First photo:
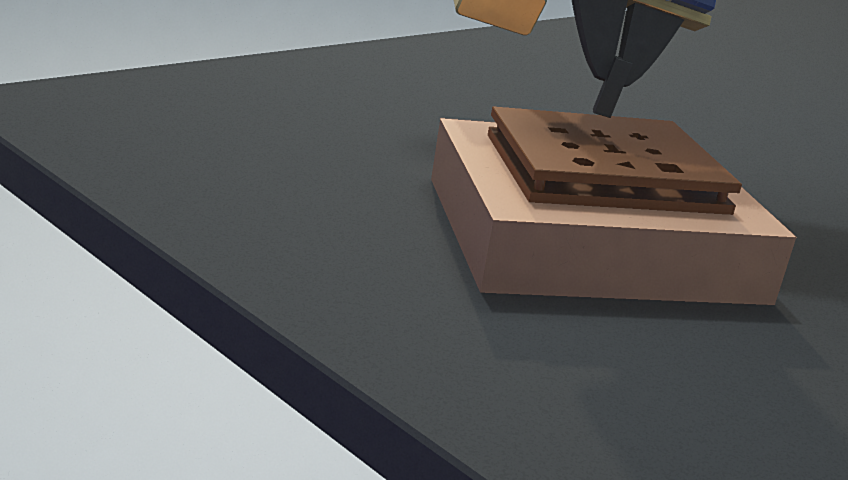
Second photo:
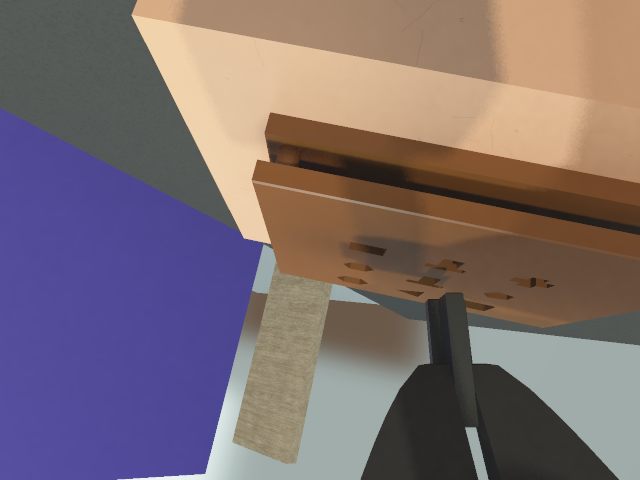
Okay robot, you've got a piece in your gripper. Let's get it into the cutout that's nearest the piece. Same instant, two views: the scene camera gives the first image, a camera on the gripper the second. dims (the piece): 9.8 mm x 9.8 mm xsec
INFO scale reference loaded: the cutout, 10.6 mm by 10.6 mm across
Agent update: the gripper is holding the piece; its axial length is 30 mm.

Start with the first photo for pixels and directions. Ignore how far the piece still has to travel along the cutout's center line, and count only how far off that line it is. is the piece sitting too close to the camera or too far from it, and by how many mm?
too far from the camera, 4.3 mm
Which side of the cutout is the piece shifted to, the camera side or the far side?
The far side, 4.3 mm.
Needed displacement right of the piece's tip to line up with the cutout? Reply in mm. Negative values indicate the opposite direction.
+2.1
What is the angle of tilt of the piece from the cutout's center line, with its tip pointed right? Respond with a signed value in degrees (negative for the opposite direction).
-10
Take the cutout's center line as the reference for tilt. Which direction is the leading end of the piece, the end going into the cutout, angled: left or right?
left
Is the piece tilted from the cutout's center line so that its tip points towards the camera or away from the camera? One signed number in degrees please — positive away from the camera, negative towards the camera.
-8
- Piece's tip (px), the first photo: [599, 113]
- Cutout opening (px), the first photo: [598, 133]
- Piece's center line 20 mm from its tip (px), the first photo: [613, 77]
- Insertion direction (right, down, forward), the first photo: [-0.14, 0.90, 0.42]
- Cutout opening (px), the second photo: [448, 265]
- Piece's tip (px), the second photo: [448, 296]
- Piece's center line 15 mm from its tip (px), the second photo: [454, 357]
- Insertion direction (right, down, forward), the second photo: [0.21, -0.94, 0.28]
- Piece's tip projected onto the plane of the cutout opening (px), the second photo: [452, 261]
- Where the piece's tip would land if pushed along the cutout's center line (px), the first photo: [595, 130]
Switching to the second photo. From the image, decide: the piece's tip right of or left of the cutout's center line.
Right
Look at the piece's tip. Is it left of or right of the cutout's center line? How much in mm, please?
0.9 mm right
